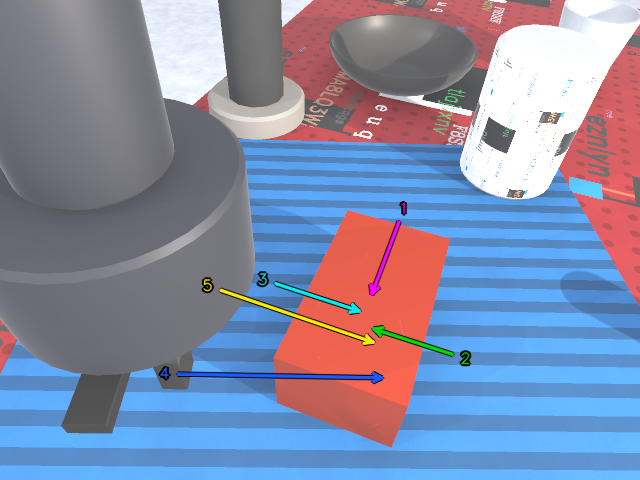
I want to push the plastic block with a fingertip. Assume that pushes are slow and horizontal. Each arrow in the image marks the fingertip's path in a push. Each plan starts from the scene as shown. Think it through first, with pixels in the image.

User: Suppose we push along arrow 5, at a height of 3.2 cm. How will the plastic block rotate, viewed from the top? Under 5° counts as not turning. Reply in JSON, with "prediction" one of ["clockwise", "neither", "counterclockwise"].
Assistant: Center of mass: (367, 317)
Path: (220, 290) to (372, 342)
Looking along the push, its line passes 1.9 cm right of the center of mass.
Pushing on the right turns it counterclockwise.
Answer: {"prediction": "counterclockwise"}

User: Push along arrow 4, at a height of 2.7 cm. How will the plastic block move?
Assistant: Center of mass: (367, 317)
Path: (178, 374) to (381, 377)
Looking along the push, its line passes 3.8 cm right of the center of mass.
Pushing on the right turns it counterclockwise.
Answer: It slides, and turns counterclockwise by about 35° (seen from above).
